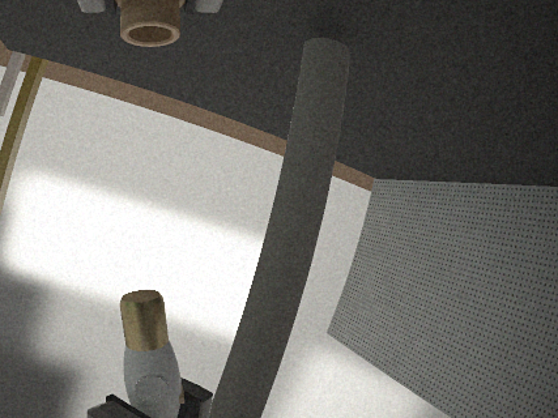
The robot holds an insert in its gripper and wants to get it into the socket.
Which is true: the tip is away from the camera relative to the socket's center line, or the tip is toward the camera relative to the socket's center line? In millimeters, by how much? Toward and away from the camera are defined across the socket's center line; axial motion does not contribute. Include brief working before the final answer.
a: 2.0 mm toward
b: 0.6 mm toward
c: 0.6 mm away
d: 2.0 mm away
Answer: Tip at (140, 295), socket at (150, 36)
Gap along the axis ≈ 58.6 mm
Pushed straight in, it lands at (141, 32)
Its miss has a component of 3.6 px toward the camera
Scale that way ≈ 1.76 px/mm
Offset = 3.6 / 1.76 = 2.0 mm
Answer: a
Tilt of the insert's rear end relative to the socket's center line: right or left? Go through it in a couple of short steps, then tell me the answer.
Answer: Tip at (140, 295)
30 mm back along its center line: (156, 404)
If it were straight, that would be at (141, 404)
The difference has a component of 14.3 px right
At about 4.08 px/mm, that's 14.3 / 4.08 = 3.5 mm
Its rear end leans asin(3.5 / 30) = 7° that way, so its tip points left
Answer: Right
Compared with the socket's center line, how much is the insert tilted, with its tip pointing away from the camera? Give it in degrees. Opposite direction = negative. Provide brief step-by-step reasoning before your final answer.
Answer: Tip at (140, 295)
30 mm back along its center line: (156, 404)
If it were straight, that would be at (141, 404)
The difference has a component of 0.3 px toward the camera
At about 2.28 px/mm, that's 0.3 / 2.28 = 0.1 mm
Its rear end leans asin(0.1 / 30) = 0° that way
Answer: 0
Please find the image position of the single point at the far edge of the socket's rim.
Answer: (149, 44)
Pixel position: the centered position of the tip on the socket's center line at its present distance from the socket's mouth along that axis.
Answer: (150, 292)
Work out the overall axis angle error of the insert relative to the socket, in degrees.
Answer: 7 degrees
